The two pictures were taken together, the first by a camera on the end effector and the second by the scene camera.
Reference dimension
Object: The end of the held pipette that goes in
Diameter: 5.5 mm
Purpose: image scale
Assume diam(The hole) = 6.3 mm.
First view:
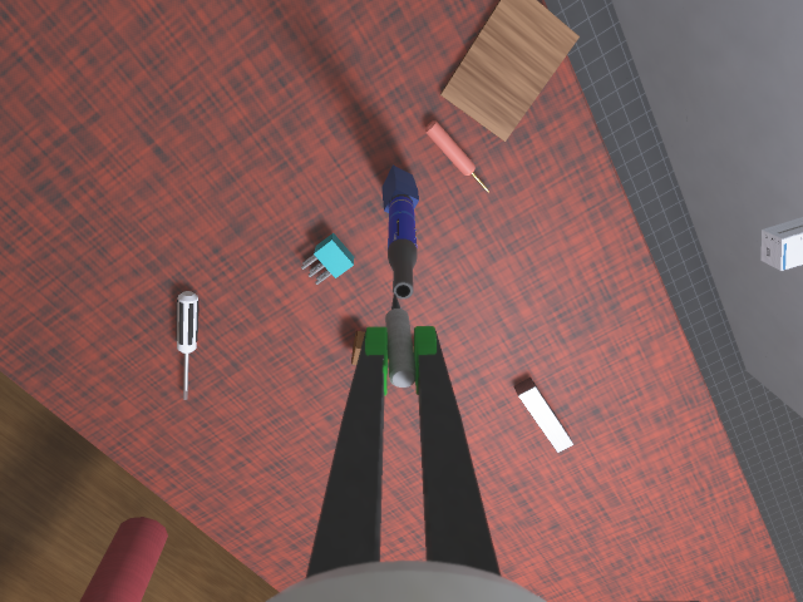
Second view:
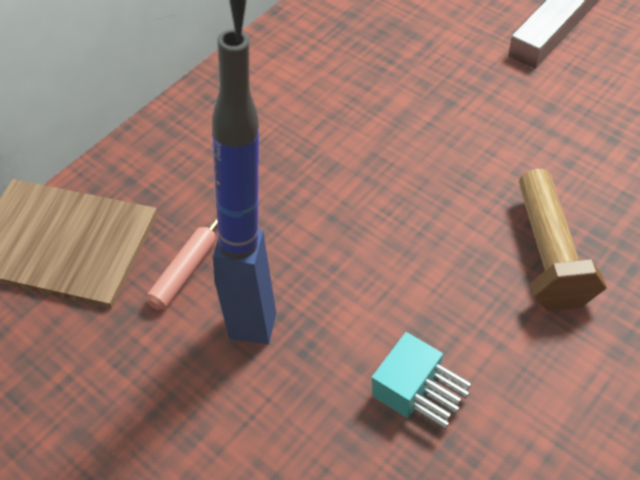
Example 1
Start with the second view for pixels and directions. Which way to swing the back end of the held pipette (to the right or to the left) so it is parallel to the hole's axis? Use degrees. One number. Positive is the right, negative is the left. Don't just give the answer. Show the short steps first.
Tip at (238, 41)
10 mm back along its center line: (238, 11)
If it were straight, that would be at (238, 13)
The difference has a component of 0.1 px to the left
At about 3.71 px/mm, that's 0.1 / 3.71 = 0.0 mm
Its back end leans asin(0.0 / 10) = 0° that way
So: 0
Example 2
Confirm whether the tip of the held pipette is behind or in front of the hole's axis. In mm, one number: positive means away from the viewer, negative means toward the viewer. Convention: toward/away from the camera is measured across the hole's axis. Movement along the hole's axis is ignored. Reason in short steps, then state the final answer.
The second view: tip at (238, 41), hole at (233, 39)
The first view: tip at (394, 295), hole at (403, 291)
Let g be the gap along the axis, d the offset away from the second view's camera, and s the offset to the right in the second view
s ≈ 1.5 mm
In the second view it looks -0.6 mm out along the axis: 0.74 g + 0.67 d = -0.6
In the first view it looks -3.7 mm across the axis (right is positive): 0.97 d - 0.26 s = -3.7
Solving: g = 2.3 mm, d = -3.4 mm
So: -3.4
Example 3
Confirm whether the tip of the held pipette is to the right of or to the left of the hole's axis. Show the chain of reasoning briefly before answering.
Tip at (238, 41), hole at (233, 39)
Gap along the axis ≈ 2.3 mm
Pushed straight in, it lands at (238, 47)
Its miss has a component of 5.3 px to the right
Scale that way ≈ 3.54 px/mm
Offset = 5.3 / 3.54 = 1.5 mm
So: Right
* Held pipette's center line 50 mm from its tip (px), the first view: (402, 370)
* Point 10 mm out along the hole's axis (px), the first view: (403, 303)
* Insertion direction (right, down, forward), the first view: [-0.01, -0.53, 0.85]
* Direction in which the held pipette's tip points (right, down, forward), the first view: [-0.07, -0.54, 0.84]
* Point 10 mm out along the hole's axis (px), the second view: (232, 11)
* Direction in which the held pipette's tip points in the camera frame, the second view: [-0.06, 0.62, 0.78]
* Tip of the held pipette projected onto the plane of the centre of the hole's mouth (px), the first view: (394, 292)
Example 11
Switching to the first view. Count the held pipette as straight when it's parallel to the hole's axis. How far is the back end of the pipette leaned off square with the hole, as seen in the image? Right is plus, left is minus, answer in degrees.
3°
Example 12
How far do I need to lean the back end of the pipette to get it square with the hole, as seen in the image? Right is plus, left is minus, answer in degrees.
-3°
